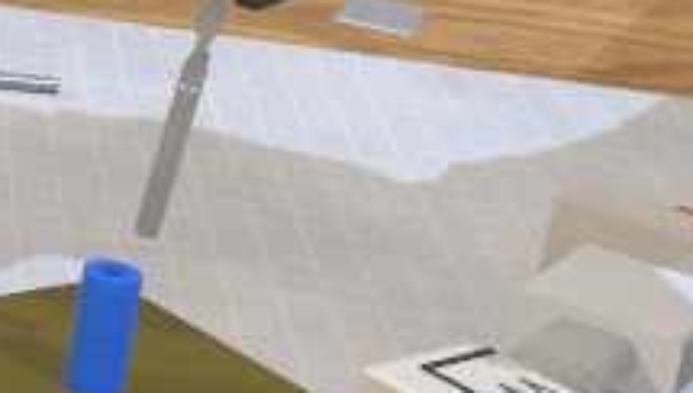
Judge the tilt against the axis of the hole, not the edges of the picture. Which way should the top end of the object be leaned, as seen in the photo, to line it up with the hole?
Left
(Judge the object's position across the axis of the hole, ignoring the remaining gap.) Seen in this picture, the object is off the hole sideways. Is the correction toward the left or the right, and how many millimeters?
Toward the left, 3 mm
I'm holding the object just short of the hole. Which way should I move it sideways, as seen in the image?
Left.
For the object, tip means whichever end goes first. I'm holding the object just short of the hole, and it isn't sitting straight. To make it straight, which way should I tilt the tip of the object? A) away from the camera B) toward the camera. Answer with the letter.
B
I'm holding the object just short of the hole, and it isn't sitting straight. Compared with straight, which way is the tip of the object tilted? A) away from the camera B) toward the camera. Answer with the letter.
A
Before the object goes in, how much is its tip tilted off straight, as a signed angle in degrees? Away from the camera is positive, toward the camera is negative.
+16°
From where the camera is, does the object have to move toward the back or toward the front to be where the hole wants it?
front
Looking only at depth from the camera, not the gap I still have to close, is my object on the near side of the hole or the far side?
It's on the far side.
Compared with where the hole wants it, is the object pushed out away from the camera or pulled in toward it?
Pushed out
